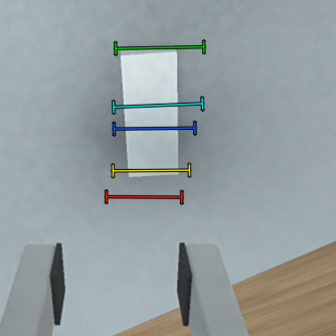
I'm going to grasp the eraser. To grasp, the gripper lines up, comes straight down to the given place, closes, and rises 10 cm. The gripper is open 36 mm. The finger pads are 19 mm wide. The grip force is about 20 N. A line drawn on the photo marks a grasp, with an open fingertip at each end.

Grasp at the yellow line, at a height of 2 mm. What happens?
It's held firmly, and lifts cleanly.
